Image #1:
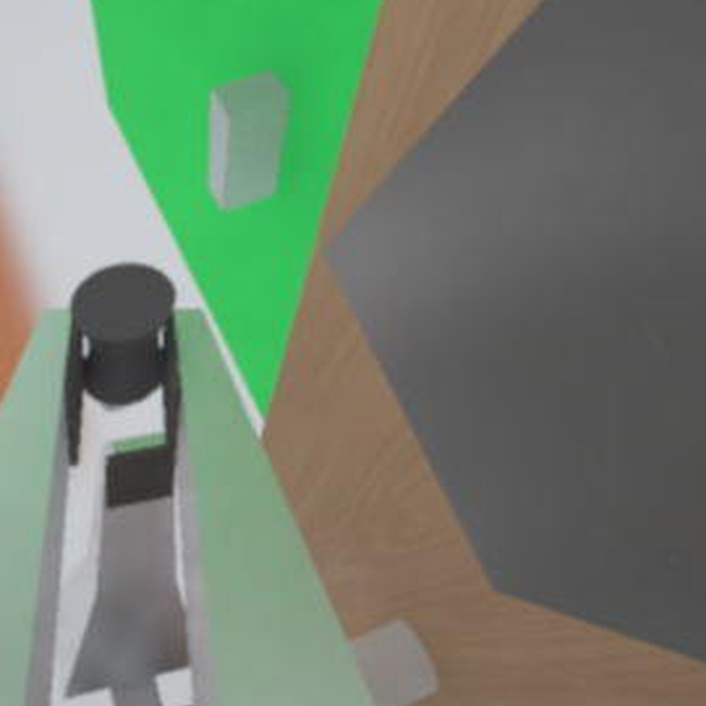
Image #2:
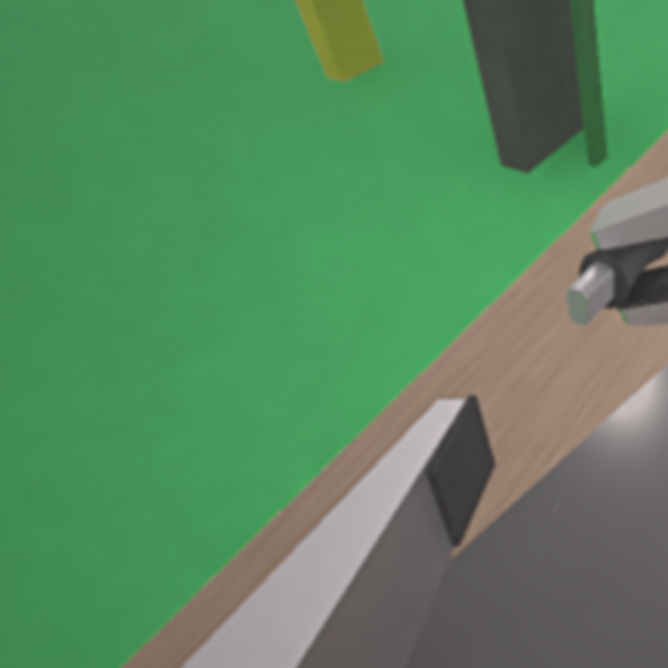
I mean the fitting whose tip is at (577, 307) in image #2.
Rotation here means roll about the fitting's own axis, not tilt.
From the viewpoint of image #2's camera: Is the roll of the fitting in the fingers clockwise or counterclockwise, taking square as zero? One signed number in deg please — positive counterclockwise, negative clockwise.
-19.8
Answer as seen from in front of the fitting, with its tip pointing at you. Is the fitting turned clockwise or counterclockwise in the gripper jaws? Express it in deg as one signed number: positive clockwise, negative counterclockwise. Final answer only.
19.8
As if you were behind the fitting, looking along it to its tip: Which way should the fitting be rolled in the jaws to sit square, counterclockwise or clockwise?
clockwise
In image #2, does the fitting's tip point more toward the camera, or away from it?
toward
